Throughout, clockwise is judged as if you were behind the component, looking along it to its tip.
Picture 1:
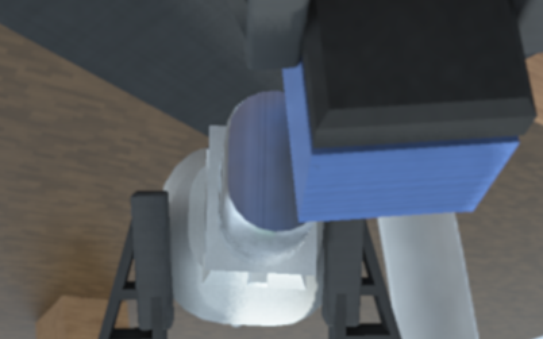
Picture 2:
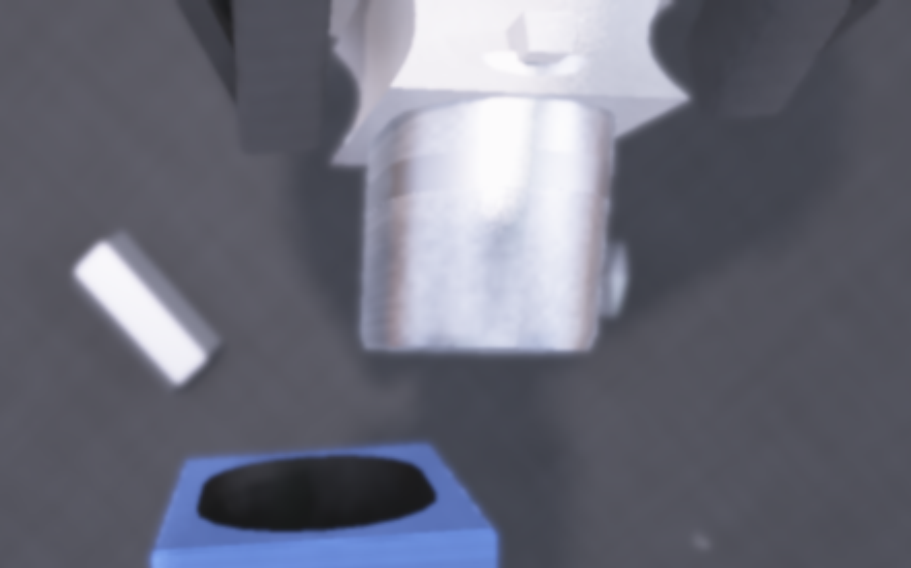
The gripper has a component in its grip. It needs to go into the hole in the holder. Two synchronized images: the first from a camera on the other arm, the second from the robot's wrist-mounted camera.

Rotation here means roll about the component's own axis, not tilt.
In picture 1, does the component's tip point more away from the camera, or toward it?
toward

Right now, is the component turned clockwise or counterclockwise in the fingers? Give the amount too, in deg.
counterclockwise, 3°

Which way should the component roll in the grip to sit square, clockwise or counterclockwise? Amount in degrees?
clockwise, 3°
